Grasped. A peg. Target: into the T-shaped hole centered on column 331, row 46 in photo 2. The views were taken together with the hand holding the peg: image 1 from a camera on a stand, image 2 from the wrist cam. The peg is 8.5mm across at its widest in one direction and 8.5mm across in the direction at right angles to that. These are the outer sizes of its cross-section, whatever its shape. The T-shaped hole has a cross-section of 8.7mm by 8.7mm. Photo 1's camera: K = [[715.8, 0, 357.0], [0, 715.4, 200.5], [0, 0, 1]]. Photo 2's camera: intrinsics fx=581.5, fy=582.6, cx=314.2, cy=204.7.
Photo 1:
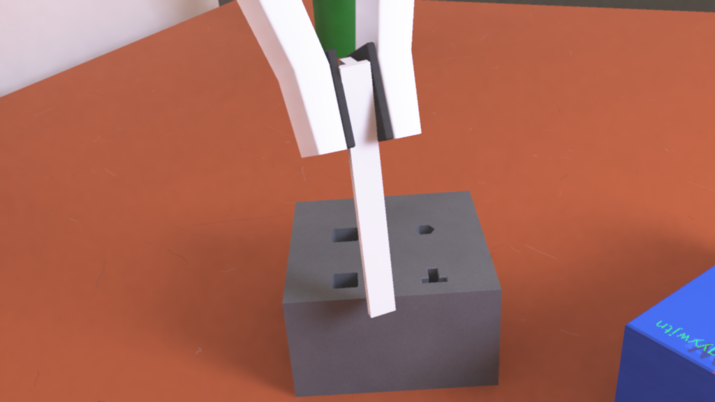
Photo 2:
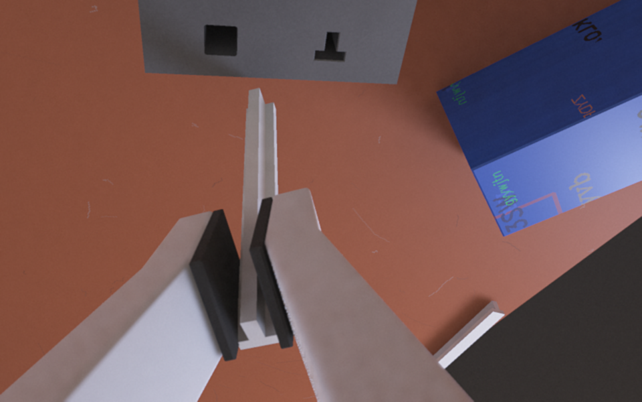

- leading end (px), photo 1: (378, 307)
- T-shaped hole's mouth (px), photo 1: (433, 274)
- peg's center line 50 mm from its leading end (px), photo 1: (362, 169)
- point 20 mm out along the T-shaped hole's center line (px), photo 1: (432, 225)
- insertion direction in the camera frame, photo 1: [0.07, 0.88, 0.48]
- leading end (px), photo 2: (258, 101)
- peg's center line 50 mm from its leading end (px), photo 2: (256, 217)
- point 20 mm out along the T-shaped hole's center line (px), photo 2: (340, 85)
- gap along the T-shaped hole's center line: 1.3 mm
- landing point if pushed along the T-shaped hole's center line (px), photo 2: (258, 98)
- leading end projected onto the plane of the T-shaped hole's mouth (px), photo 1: (378, 310)

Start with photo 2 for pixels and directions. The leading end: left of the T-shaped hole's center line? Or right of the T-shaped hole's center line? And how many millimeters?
left, 23.2 mm

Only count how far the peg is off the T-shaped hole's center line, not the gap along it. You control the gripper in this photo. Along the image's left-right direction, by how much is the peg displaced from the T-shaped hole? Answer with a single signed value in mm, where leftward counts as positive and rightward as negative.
+23.2 mm

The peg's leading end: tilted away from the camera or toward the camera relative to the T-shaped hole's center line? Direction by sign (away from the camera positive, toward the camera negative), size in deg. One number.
1.4

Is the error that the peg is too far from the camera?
Yes

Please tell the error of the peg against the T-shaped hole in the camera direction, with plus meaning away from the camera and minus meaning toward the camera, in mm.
+13.7 mm

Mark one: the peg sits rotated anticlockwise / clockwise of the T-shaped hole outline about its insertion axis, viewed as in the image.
anticlockwise

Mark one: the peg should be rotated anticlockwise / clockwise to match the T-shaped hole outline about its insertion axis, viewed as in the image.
clockwise

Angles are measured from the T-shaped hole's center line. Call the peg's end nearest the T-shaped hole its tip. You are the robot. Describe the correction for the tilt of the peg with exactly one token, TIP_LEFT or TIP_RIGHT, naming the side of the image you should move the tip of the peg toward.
TIP_LEFT

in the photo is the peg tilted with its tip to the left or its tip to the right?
right
